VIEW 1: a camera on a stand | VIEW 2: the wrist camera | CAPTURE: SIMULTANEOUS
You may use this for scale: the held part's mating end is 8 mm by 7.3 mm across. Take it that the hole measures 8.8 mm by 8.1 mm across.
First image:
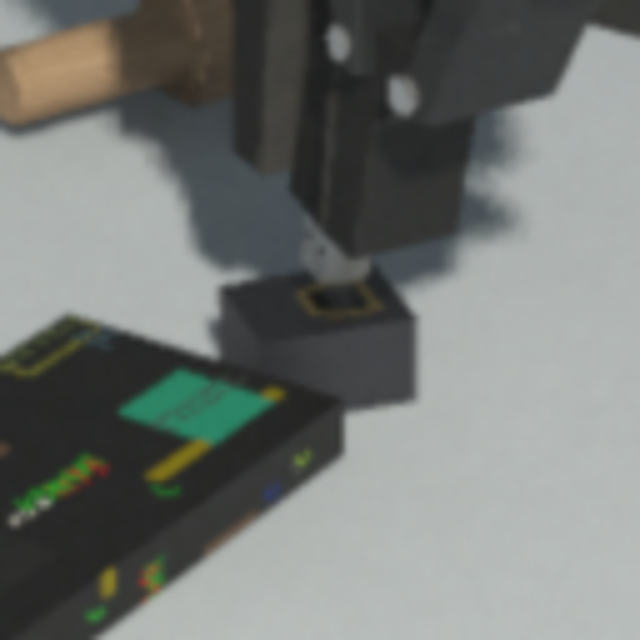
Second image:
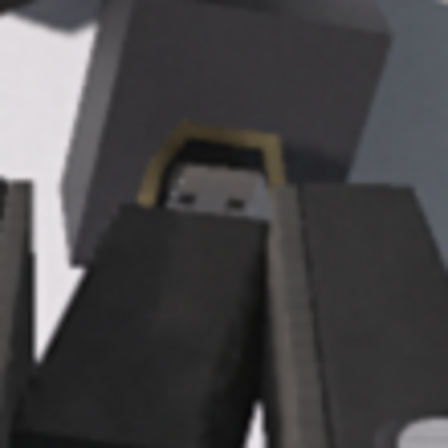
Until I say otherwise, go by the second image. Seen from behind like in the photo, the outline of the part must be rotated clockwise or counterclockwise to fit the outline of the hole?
clockwise
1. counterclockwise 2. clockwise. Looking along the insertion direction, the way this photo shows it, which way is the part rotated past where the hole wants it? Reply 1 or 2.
1
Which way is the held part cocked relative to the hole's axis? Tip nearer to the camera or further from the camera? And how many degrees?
7° further
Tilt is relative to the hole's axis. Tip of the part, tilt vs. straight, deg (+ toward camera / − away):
-7°
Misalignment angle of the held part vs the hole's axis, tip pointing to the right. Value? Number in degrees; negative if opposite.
17
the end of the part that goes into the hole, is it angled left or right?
right
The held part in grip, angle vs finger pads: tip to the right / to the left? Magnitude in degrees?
11° right
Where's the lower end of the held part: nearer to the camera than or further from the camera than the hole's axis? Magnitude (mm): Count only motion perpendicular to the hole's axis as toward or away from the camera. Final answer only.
0.9 mm nearer
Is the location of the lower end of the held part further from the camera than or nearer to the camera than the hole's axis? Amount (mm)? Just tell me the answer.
0.9 mm nearer
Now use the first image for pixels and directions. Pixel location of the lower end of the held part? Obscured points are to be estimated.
x=332, y=265
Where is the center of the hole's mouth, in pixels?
x=337, y=299
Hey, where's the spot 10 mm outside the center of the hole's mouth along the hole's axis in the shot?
x=337, y=236
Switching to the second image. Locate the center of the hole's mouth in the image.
x=213, y=187
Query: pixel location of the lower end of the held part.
x=222, y=211
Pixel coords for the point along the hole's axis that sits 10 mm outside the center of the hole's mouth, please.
x=231, y=251
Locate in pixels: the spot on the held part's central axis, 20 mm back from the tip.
x=170, y=346
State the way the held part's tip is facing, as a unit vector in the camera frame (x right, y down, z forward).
[0.26, -0.46, 0.85]
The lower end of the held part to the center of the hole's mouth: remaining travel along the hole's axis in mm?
5.6 mm
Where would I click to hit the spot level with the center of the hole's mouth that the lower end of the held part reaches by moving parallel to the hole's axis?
x=212, y=176
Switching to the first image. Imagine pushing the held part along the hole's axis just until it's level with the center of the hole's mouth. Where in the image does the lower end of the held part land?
x=332, y=300
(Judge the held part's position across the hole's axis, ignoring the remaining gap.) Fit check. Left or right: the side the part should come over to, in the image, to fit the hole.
Right
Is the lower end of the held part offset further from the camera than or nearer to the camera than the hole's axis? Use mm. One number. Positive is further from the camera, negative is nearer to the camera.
-0.6
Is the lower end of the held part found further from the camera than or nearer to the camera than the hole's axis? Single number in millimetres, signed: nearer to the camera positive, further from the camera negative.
0.6
